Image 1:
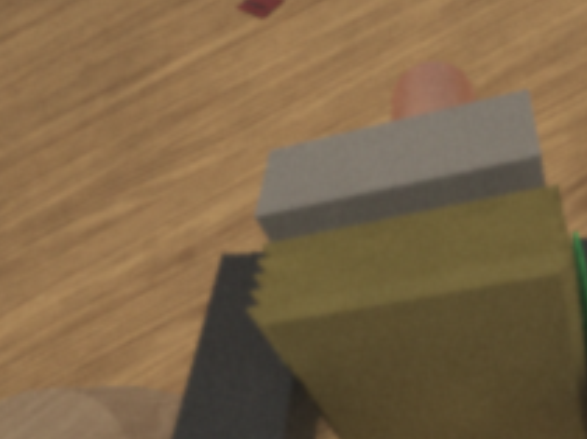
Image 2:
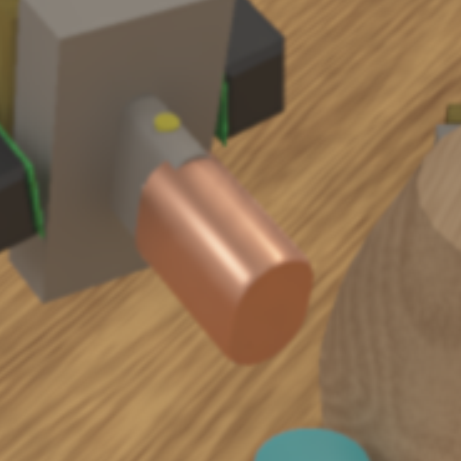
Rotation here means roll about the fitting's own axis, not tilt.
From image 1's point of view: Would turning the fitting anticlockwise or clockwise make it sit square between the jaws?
Clockwise
